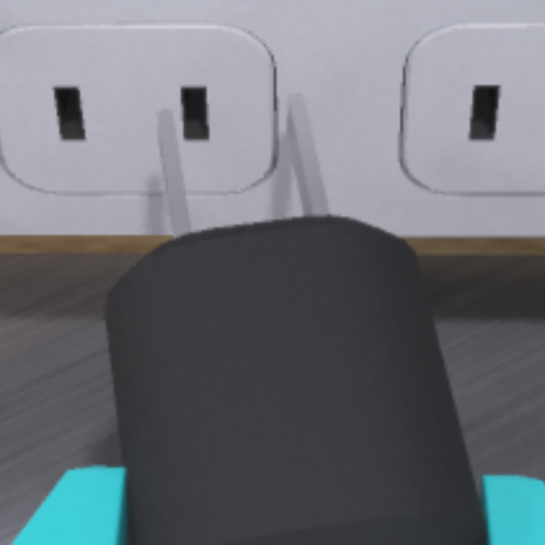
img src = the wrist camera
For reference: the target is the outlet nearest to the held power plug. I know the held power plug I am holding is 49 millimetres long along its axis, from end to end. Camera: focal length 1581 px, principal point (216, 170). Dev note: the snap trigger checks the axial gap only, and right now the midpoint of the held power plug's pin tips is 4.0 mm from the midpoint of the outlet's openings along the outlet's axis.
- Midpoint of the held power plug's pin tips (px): (230, 119)
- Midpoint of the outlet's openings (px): (132, 114)
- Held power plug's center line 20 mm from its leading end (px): (262, 294)
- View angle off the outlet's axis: 42°
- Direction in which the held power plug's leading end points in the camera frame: [-0.14, -0.81, 0.57]
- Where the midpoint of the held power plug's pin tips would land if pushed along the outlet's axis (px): (231, 92)
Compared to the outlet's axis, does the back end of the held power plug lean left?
No
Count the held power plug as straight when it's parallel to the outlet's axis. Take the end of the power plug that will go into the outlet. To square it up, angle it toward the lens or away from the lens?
Away from the lens
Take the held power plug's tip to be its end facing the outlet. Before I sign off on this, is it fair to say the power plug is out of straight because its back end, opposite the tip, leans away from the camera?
Yes
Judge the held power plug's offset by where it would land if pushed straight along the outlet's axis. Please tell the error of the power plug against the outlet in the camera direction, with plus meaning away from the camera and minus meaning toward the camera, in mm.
-4.1 mm
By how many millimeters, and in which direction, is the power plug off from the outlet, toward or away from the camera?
4.1 mm toward the camera
